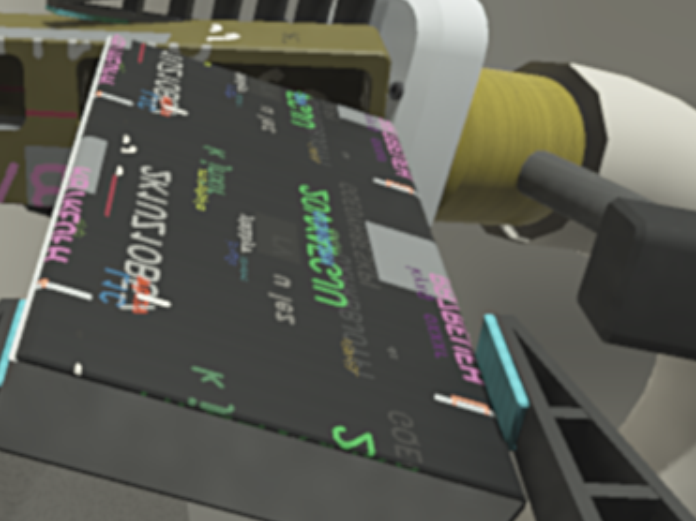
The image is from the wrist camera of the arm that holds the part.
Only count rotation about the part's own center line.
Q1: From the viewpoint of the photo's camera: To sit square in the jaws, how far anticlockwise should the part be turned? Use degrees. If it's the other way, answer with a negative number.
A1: +18
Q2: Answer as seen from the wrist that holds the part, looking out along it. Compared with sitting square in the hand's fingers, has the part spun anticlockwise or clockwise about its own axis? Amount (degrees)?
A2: clockwise, 18°
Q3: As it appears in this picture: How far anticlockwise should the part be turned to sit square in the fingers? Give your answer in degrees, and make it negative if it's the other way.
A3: +18
